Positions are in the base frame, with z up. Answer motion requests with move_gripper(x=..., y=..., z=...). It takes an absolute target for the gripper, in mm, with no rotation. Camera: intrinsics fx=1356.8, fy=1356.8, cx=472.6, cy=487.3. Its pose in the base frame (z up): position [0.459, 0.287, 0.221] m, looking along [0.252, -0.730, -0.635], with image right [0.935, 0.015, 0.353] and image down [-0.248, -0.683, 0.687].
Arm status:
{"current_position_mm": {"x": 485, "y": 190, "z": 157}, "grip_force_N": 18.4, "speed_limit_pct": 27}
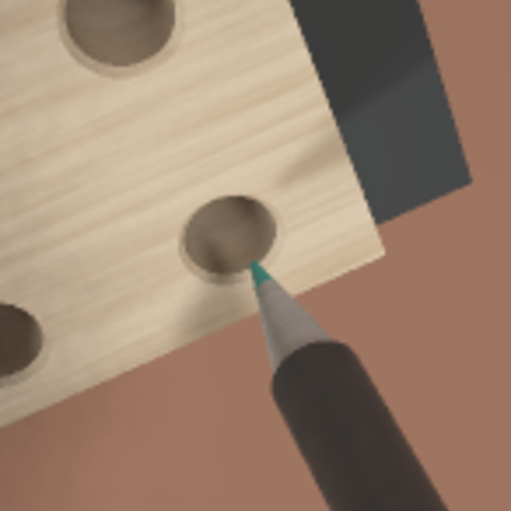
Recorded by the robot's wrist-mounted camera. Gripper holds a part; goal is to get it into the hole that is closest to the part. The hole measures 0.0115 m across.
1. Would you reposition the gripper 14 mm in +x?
move_gripper(x=499, y=190, z=157)
